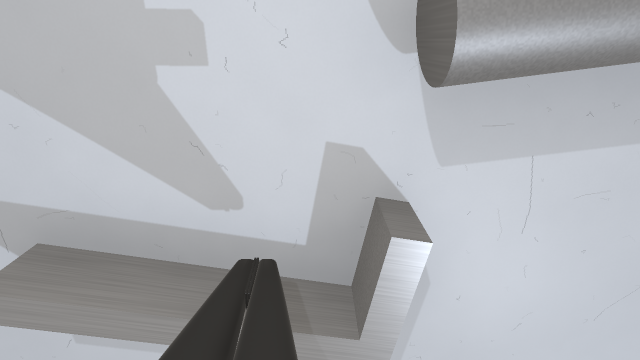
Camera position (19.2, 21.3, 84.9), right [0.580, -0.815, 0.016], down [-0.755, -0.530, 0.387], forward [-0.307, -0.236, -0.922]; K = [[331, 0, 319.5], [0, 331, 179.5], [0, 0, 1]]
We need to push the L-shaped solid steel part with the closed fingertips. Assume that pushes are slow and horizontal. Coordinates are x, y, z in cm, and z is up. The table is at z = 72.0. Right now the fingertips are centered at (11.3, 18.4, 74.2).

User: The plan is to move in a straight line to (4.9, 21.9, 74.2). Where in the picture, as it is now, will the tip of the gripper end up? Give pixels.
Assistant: (111, 328)

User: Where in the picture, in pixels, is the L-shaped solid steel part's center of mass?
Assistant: (246, 296)

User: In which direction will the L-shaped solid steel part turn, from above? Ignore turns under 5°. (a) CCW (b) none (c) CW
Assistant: a

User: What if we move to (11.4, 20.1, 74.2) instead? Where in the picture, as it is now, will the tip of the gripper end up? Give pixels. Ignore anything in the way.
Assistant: (222, 243)

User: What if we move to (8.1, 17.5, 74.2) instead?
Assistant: (237, 327)

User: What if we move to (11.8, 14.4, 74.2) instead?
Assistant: (345, 302)

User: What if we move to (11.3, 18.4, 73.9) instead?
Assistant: (258, 262)
